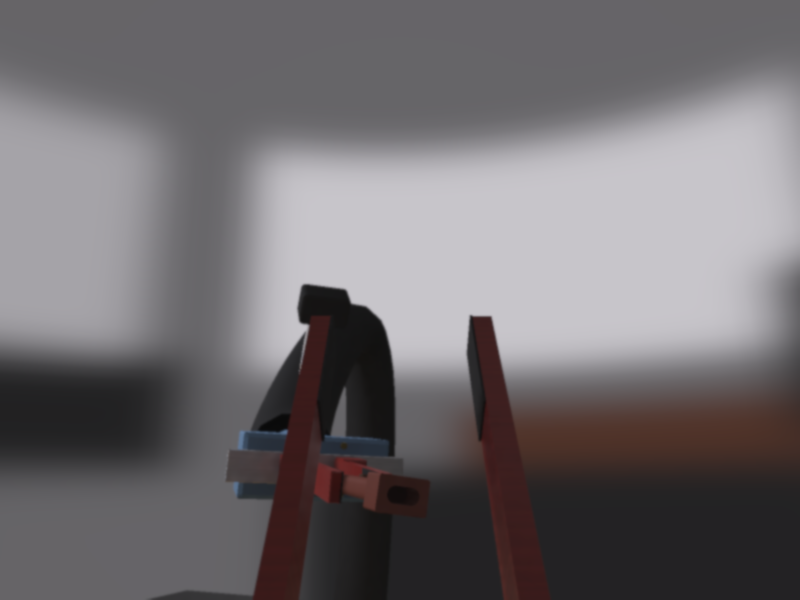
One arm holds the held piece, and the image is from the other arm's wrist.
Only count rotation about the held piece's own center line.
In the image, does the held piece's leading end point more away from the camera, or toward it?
toward
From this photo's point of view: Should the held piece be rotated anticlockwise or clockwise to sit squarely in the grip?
anticlockwise
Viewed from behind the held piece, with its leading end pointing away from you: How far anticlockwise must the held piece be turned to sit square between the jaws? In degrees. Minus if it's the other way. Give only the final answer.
-5
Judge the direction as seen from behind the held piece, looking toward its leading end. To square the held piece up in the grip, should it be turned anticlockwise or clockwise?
clockwise
